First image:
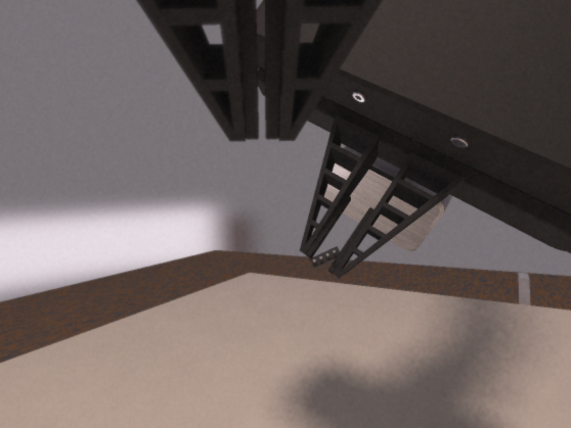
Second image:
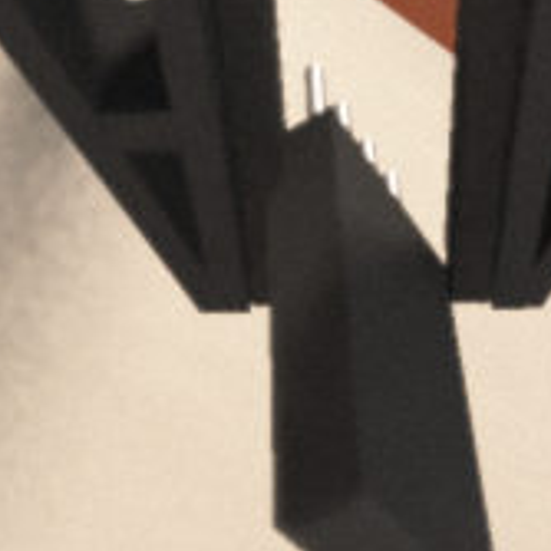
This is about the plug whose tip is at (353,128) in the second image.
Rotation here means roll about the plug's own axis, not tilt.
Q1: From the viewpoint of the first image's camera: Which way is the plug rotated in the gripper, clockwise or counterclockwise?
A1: Clockwise
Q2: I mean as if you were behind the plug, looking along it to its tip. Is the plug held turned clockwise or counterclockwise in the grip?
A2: Counterclockwise
